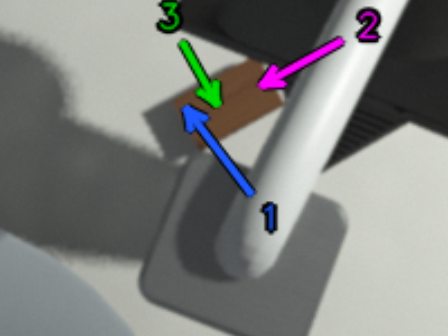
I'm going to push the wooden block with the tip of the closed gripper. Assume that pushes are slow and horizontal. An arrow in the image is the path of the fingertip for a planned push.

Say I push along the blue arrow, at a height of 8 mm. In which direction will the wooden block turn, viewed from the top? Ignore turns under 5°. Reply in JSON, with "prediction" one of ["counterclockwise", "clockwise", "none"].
{"prediction": "clockwise"}
